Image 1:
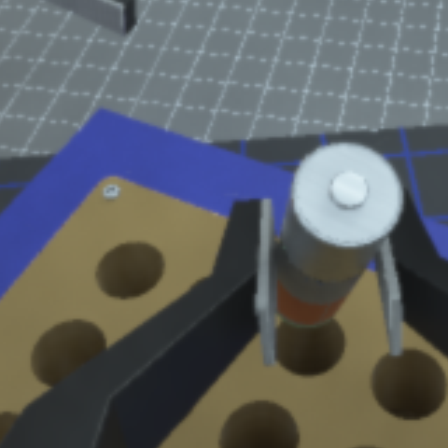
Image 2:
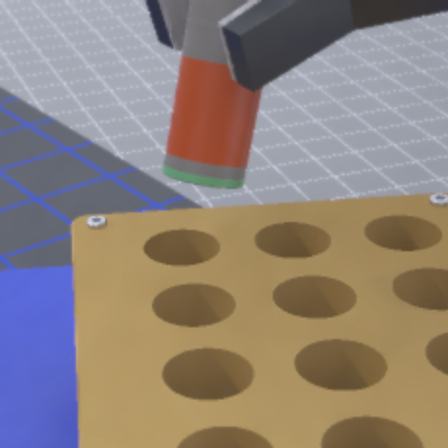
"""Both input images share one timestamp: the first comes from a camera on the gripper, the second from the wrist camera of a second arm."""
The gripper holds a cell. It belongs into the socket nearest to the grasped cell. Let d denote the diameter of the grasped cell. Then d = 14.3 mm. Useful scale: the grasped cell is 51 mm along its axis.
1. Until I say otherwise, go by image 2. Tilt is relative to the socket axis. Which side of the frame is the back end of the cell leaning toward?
Right

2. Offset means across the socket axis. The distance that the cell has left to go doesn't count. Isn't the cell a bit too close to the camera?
No

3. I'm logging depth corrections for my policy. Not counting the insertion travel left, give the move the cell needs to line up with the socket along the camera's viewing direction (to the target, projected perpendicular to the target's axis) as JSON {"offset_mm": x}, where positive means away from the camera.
{"offset_mm": -1}

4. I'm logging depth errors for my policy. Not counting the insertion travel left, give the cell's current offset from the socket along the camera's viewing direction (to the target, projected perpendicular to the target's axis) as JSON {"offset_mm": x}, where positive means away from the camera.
{"offset_mm": 1}

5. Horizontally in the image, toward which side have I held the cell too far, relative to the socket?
The right.

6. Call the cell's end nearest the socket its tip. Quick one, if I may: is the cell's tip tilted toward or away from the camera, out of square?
Toward

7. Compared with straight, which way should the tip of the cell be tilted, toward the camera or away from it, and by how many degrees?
Away from the camera, 16°
